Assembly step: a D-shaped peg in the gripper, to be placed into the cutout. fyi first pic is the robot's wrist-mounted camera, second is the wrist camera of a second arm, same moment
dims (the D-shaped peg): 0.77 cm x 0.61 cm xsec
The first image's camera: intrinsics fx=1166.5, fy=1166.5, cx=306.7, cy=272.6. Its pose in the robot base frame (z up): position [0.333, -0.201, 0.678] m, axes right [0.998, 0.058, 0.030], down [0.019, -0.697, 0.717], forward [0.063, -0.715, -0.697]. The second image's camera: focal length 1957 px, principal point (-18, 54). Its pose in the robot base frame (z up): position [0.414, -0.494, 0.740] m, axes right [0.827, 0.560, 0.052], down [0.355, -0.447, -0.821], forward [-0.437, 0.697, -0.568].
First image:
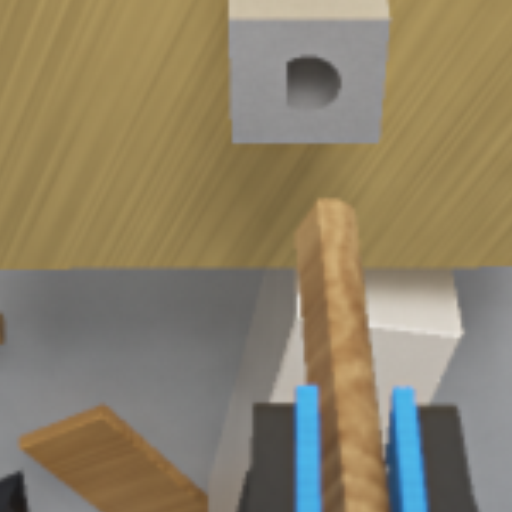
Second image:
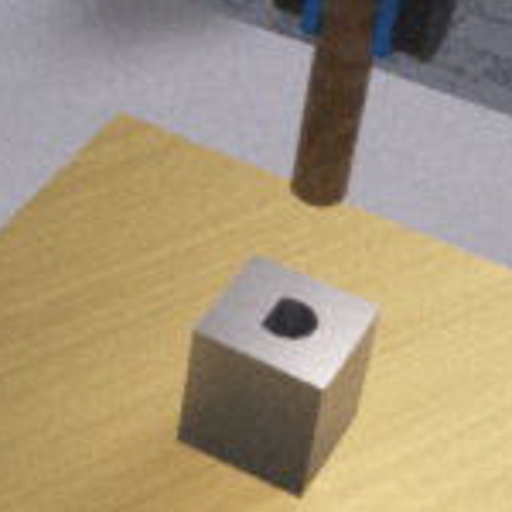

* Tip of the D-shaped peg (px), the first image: (323, 220)
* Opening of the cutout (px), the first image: (307, 84)
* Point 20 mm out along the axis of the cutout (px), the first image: (312, 186)
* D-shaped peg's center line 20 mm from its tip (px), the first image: (337, 366)
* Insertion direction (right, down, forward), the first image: [-0.03, -0.72, 0.70]
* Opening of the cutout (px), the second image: (288, 318)
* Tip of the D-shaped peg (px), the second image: (318, 186)
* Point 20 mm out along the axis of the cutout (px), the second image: (308, 207)
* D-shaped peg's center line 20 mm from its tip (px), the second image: (339, 75)
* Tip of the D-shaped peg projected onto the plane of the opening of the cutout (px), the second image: (292, 325)
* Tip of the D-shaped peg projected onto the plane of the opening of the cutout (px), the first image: (315, 90)
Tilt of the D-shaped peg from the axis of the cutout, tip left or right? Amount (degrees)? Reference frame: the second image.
0°
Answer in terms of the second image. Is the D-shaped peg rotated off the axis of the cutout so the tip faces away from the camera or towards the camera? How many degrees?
7° away
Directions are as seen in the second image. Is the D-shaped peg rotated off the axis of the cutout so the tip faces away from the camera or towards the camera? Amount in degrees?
7° away
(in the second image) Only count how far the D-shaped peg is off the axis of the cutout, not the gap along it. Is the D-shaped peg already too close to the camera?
Yes
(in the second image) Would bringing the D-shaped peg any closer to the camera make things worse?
Yes
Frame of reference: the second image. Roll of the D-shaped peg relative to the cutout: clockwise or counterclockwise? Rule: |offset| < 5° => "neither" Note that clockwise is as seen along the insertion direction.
Clockwise
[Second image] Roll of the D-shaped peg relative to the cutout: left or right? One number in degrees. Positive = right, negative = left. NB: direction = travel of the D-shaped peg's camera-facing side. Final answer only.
-23
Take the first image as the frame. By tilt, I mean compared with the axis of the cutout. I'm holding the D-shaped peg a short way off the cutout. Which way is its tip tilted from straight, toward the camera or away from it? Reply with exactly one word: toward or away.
toward
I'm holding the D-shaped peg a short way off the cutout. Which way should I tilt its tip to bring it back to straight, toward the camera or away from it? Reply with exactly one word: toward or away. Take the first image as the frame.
away
